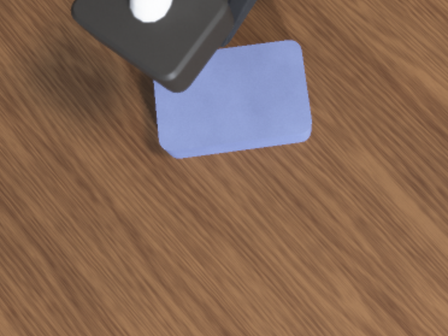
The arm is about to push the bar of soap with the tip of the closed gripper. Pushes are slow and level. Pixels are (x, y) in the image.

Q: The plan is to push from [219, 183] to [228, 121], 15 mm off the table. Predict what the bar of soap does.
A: It slides along with almost no turn.
